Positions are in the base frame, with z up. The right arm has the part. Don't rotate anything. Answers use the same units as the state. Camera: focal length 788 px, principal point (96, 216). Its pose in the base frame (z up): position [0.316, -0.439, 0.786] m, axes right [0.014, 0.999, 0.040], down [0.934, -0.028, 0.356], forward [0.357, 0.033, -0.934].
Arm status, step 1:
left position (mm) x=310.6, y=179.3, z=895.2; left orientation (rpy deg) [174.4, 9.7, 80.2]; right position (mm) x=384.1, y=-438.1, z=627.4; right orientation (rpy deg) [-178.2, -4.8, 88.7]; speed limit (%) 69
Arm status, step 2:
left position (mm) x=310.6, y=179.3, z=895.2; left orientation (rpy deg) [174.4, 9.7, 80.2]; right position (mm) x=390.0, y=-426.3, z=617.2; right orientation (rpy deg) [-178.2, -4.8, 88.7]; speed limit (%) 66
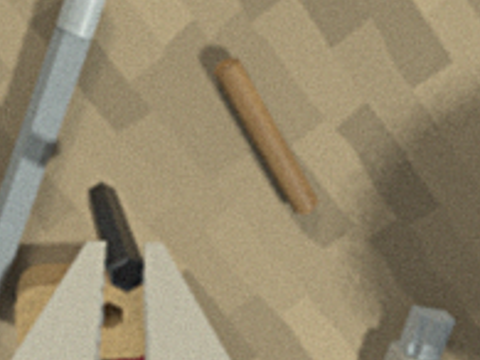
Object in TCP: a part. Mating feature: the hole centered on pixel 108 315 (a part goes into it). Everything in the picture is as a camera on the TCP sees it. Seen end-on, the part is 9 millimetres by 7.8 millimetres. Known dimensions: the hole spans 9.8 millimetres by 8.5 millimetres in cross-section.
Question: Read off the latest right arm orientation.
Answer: [-178.2, -4.8, 88.7]
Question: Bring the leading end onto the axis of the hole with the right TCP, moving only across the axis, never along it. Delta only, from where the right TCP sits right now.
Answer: x=39.6, y=2.0, z=0.0
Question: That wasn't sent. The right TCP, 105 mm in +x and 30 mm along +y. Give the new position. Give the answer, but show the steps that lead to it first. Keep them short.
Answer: Now at x=390.0, y=-426.3, z=617.2
Move by x=105.0, y=30.0, z=0.0
x: 390.0 + 105.0 = 495.0
y: -426.3 + 30.0 = -396.3
z: 617.2 + 0.0 = 617.2
Answer: x=495.0, y=-396.3, z=617.2
